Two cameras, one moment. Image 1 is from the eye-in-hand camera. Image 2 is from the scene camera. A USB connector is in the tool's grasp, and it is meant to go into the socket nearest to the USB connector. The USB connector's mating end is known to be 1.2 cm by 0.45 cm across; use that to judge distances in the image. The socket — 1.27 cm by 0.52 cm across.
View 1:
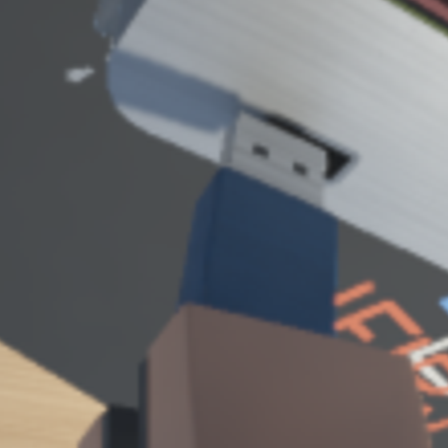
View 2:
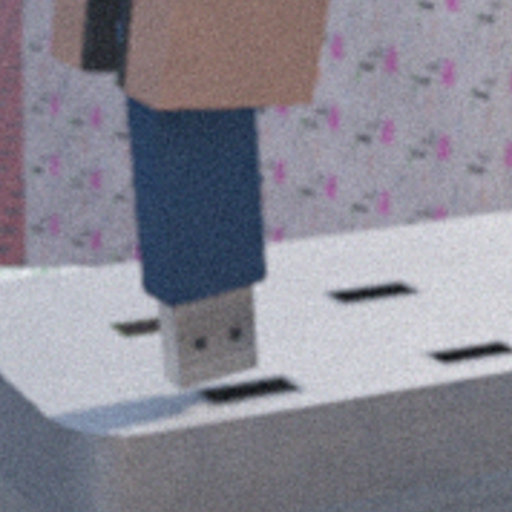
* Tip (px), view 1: (274, 142)
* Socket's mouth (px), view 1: (301, 149)
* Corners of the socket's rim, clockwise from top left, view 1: (270, 116), (354, 157), (330, 181), (247, 142)
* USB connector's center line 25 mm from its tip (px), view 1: (258, 293)
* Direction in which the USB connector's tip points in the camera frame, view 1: [0.09, -0.79, 0.61]
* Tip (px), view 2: (212, 374)
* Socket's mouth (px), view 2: (248, 390)
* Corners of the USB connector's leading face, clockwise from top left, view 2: (163, 380), (242, 357), (260, 367), (180, 391)
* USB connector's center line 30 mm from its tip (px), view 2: (195, 152)
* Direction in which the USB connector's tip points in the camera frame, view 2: [0.06, 0.92, 0.38]
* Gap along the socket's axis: 0.26 cm
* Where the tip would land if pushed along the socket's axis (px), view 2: (211, 392)
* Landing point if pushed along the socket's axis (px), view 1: (274, 128)
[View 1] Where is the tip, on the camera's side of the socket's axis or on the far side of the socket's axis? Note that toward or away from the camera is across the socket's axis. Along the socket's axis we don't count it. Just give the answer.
Camera's side
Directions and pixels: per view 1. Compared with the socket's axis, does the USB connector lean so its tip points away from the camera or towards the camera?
Away
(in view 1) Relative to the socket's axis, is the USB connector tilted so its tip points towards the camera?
No
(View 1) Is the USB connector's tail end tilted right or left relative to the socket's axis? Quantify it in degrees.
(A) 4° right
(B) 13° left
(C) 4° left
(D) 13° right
C
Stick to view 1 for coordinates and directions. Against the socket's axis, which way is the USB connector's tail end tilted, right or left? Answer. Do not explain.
Left
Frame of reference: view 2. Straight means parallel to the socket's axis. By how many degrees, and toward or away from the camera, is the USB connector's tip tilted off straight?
2 degrees, away from the camera.
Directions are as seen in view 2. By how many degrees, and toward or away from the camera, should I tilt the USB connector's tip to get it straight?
2 degrees, toward the camera.
